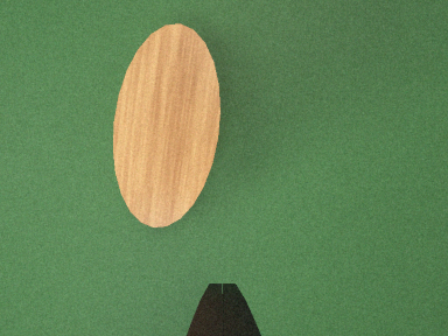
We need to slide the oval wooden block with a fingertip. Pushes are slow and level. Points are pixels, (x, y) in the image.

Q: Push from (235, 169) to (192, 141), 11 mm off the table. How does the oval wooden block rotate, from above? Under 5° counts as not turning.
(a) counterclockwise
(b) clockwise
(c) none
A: c
